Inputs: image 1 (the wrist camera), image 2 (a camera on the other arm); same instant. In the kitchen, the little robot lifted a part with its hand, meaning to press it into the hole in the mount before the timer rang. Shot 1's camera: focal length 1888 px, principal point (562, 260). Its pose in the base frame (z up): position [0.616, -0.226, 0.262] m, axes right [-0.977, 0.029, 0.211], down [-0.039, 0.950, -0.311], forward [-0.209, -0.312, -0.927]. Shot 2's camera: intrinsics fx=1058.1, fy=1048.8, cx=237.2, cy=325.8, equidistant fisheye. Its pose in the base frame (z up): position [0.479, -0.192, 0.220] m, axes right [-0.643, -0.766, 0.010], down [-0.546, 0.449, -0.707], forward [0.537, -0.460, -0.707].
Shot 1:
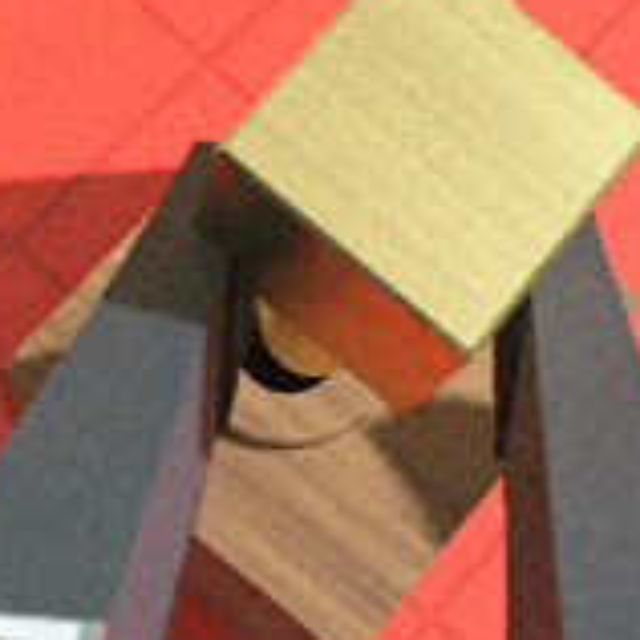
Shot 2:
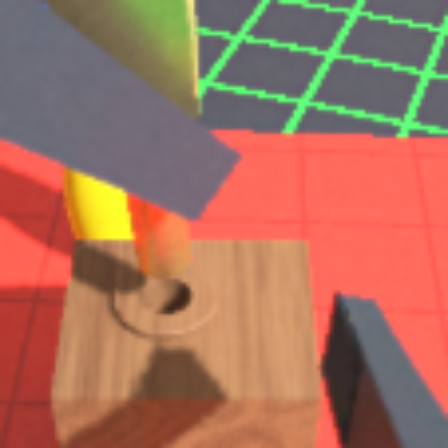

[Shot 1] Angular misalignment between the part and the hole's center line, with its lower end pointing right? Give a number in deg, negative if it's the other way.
-3
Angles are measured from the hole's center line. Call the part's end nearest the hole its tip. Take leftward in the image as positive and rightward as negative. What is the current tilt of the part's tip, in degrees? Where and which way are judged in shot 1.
3°
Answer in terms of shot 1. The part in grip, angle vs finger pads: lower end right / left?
Left
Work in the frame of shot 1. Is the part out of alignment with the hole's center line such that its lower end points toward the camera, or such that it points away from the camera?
Away
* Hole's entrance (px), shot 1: (288, 344)
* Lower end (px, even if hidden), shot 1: (313, 325)
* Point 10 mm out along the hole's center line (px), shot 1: (296, 315)
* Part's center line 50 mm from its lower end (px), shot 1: (396, 205)
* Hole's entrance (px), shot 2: (165, 296)
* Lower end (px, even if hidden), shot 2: (165, 263)
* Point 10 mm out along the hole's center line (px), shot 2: (163, 258)
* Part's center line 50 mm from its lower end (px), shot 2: (131, 46)
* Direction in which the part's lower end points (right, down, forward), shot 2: [0.06, 0.64, 0.77]
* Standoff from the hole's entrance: 10.3 mm
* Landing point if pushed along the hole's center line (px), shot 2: (166, 302)
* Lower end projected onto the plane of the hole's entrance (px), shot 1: (304, 353)
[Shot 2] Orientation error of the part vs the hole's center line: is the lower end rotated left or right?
Right
